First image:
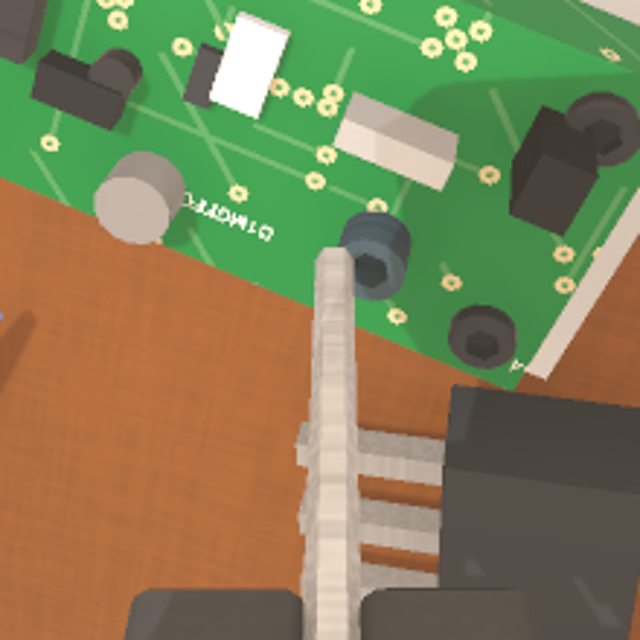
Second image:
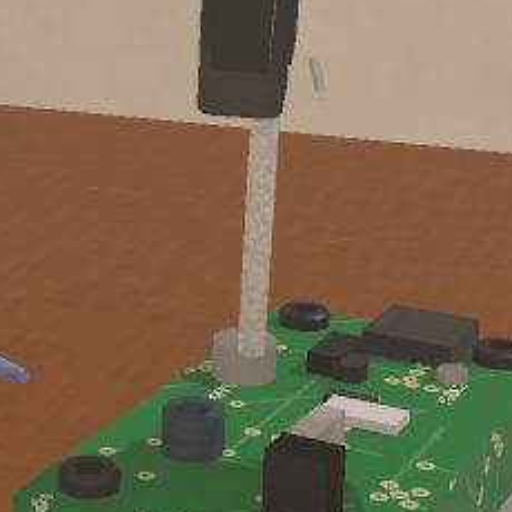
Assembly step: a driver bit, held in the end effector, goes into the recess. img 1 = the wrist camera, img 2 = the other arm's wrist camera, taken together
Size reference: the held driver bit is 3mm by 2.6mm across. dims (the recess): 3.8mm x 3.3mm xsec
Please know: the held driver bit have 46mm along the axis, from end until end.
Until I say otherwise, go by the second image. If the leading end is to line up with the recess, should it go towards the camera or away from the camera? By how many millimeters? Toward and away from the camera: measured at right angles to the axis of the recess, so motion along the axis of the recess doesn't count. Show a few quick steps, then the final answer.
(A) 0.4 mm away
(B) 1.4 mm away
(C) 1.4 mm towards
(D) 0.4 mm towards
The second image: leading end at [251, 351], recess at [193, 408]
The first image: leading end at [334, 258], recess at [368, 271]
Let g be the gap along the axis, d the offset away from the second image's camera, and s the offset to the right in the second image
s ≈ 5.6 mm
In the second image it looks 6.0 mm out along the axis: 0.92 g + 0.39 d - 0.01 s = 6.0
In the first image it looks -2.9 mm across the axis (right is positive): -0.96 d - 0.27 s = -2.9
Solving: g = 6.0 mm, d = 1.4 mm
So: C

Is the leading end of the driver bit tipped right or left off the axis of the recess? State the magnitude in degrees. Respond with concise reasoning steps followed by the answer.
Leading end at [251, 351]
20 mm back along its center line: [261, 176]
If it were straight, that would be at [258, 162]
The difference has a component of 2.9 px right
At about 10.33 px/mm, that's 2.9 / 10.33 = 0.3 mm
Its back end leans asin(0.3 / 20) = 1° that way, so its leading end points left
So: Left, 1°

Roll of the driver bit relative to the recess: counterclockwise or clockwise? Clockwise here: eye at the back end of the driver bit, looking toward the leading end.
Counterclockwise

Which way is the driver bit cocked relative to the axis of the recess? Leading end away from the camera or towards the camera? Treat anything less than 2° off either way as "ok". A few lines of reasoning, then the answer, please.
If it were straight, the driver bit would be seen about 69° from end-on
It's seen about 58° from end-on
Its back end leans 69 - 58 = 11° towards the camera, so its leading end points away from the camera
So: Away
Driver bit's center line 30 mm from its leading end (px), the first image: [332, 602]
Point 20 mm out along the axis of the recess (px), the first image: [323, 449]
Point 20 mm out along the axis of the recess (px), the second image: [199, 222]
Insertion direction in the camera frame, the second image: [0.00, 0.95, 0.30]
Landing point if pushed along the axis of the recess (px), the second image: [249, 405]
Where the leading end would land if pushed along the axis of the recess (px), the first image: [347, 216]

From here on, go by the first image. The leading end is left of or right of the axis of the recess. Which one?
Left

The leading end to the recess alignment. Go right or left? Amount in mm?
Right, 3.1 mm

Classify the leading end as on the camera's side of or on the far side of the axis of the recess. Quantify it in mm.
Camera's side, 5.0 mm
